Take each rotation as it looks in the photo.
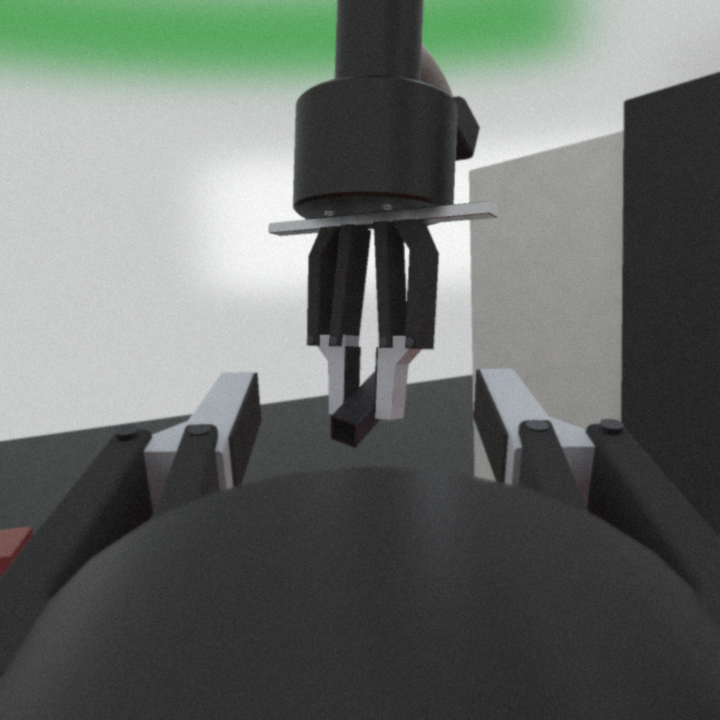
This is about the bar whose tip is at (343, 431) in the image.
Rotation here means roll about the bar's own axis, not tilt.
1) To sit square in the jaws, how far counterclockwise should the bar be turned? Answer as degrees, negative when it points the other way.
16
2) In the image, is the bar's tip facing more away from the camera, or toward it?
toward
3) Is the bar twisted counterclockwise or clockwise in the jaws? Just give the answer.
clockwise
